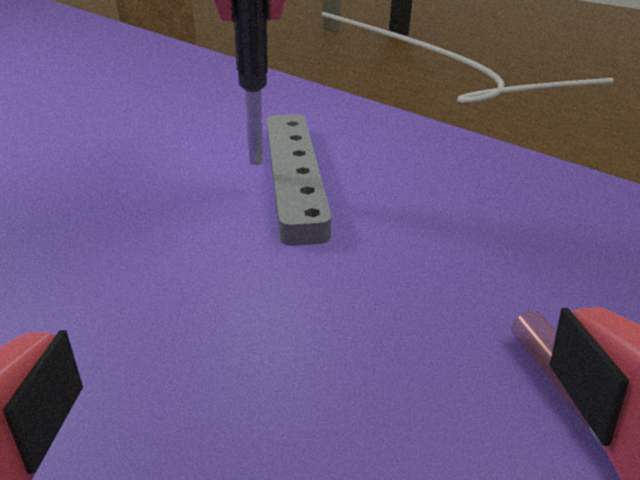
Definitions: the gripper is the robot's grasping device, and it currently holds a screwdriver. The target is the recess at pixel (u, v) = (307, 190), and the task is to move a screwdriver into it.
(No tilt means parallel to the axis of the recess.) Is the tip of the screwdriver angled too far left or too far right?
Too far left
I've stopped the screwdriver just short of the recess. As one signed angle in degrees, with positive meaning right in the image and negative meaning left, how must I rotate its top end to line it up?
-2°
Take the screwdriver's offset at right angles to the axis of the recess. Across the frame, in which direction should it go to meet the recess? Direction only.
right
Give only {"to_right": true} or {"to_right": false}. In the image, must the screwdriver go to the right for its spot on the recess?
{"to_right": true}
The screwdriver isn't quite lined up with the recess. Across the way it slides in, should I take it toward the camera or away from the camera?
toward
